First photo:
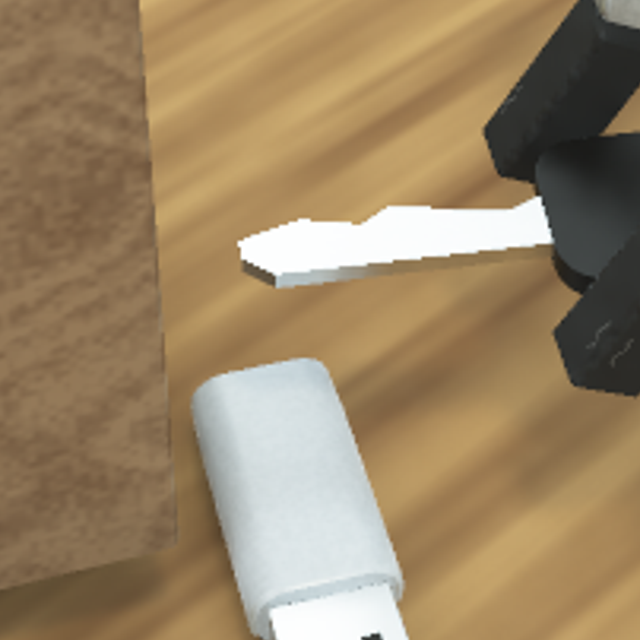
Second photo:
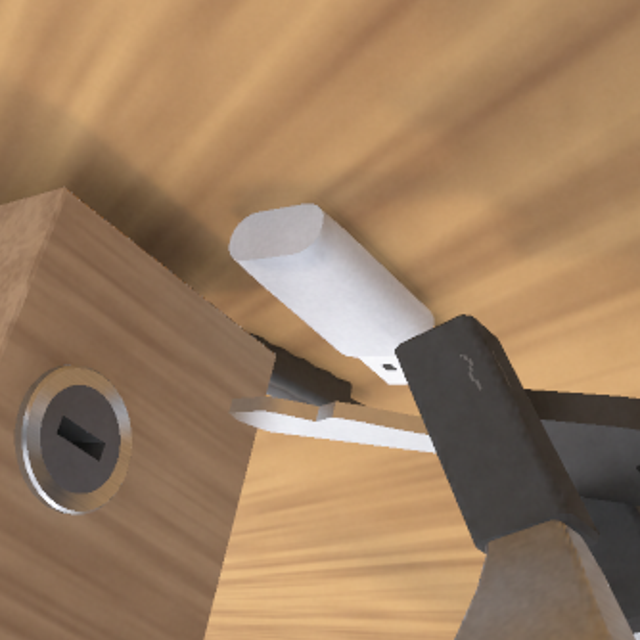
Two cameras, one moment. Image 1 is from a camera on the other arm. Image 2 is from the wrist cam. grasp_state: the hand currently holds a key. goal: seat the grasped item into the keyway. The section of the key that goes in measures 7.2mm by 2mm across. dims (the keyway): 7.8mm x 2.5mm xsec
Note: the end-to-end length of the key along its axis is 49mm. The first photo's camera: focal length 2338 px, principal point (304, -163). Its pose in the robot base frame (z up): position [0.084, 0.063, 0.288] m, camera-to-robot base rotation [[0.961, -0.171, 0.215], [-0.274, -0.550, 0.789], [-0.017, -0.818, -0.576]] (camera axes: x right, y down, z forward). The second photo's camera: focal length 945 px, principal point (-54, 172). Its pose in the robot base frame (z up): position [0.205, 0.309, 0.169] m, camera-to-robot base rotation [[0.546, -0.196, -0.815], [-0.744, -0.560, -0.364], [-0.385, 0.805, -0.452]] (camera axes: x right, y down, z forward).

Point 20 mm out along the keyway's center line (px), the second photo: (203, 444)
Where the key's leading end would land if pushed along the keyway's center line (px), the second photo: (181, 408)
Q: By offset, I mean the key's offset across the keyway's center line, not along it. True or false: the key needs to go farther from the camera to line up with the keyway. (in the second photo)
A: False
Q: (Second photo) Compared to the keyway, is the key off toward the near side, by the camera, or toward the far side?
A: Toward the far side, 18 mm.
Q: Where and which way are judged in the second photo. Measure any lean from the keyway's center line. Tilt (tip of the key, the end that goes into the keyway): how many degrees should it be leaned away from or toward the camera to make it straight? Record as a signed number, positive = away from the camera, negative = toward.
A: 8°
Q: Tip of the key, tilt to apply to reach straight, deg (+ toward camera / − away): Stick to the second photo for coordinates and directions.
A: -8°
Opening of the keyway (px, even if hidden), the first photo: (108, 91)
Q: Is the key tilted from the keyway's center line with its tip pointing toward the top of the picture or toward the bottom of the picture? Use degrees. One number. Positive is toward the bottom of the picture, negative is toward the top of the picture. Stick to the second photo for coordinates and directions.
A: -5
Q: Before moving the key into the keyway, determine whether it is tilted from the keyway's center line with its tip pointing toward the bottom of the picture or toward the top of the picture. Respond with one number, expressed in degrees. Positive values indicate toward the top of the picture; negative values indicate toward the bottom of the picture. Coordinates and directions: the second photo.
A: 5
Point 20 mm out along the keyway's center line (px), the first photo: (304, 52)
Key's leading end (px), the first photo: (240, 256)
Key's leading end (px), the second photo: (234, 409)
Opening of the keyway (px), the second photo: (81, 438)
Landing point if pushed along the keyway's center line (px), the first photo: (147, 277)
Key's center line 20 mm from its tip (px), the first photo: (444, 233)
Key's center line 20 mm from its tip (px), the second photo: (390, 427)
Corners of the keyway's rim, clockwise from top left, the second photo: (62, 415), (105, 443), (99, 461), (56, 433)
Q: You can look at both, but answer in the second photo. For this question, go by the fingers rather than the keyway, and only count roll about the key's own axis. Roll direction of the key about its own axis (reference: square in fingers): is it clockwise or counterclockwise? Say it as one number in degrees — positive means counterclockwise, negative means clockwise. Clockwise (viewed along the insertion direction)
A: -4
